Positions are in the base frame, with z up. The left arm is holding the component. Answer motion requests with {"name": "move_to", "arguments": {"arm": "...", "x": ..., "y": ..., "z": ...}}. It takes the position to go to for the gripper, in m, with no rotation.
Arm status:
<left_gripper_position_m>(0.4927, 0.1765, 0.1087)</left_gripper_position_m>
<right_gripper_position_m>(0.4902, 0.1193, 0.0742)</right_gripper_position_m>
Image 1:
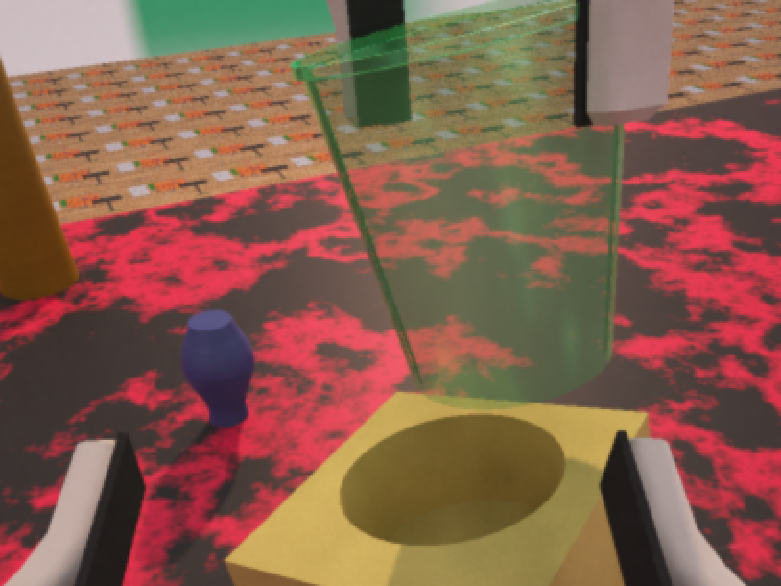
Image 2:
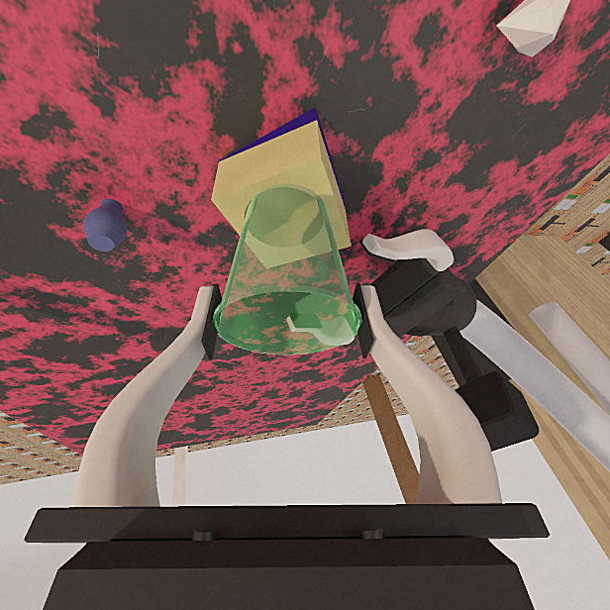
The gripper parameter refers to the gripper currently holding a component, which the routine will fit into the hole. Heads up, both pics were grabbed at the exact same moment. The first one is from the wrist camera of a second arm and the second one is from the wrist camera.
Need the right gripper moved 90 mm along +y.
{"name": "move_to", "arguments": {"arm": "right", "x": 0.4902, "y": 0.2093, "z": 0.0742}}
